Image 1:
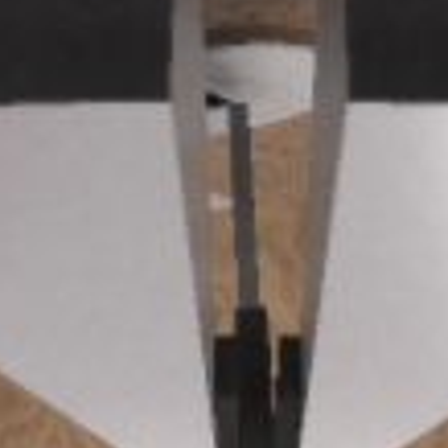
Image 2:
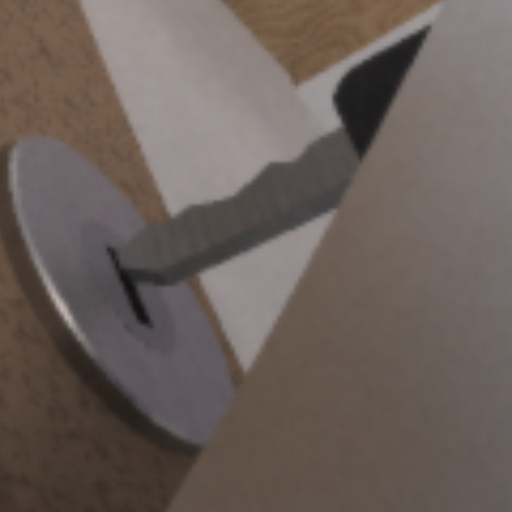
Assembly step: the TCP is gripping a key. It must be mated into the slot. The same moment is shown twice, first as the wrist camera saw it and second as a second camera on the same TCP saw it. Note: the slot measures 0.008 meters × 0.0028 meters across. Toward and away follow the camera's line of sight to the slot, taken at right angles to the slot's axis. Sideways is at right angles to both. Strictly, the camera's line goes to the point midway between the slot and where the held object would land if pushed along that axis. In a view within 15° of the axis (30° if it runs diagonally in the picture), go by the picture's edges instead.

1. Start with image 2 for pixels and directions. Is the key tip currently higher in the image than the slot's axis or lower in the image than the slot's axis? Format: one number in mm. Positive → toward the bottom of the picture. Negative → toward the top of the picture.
-1.6

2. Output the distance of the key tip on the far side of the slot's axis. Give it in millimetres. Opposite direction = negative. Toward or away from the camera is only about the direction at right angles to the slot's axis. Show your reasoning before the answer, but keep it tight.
Image 2: tip at [124, 267], slot at [128, 286]
Image 1: tip at [237, 105], slot at [205, 98]
Let g be the gap along the axis, d the offset away from image 2's camera, and s the offset downward in image 2
s ≈ -1.6 mm
In image 2 it looks 0.6 mm out along the axis: 0.95 g + 0.32 d = 0.6
In image 1 it looks 3.0 mm across the axis (right is positive): -0.62 d - 0.79 s = 3.0
Solving: g = 1.6 mm, d = -2.8 mm
=> -2.8

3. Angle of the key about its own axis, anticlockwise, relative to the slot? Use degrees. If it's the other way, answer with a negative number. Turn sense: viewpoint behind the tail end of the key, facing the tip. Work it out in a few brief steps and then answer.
Across its tip, its midline runs from [118, 259] to [131, 274]
Matched to the slot, that would run from [119, 263] to [129, 270]
So it's rolled about 27° clockwise
=> -27

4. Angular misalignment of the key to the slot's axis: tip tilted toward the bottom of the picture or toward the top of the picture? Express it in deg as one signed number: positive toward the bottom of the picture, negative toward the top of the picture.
-3

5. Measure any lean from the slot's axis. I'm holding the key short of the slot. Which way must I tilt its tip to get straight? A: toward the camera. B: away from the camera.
B

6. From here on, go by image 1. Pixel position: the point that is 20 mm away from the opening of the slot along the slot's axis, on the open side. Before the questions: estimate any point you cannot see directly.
[234, 287]

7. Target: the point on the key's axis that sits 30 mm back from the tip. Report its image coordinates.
[254, 398]

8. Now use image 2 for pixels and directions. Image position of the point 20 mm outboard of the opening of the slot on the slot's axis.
[336, 177]

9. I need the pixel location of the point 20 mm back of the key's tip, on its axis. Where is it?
[345, 162]

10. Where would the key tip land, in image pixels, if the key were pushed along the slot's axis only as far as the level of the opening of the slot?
[108, 274]

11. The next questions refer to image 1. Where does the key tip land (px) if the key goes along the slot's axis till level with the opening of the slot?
[234, 91]
